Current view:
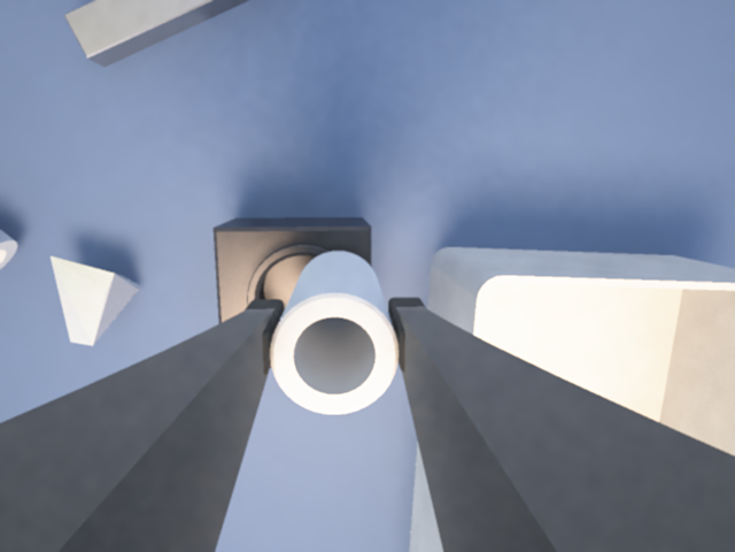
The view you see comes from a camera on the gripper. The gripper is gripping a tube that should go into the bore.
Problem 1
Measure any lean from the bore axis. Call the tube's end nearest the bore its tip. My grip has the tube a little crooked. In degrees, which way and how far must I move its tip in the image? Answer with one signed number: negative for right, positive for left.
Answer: 2.4°

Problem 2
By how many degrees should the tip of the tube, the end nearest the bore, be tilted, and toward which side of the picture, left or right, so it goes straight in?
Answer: 2.4° to the left

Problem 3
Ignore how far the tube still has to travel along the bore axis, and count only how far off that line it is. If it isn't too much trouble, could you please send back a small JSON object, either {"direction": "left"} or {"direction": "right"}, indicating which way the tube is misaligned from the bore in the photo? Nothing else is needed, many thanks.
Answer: {"direction": "right"}

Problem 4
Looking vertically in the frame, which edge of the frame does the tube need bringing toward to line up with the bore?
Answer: The bottom edge
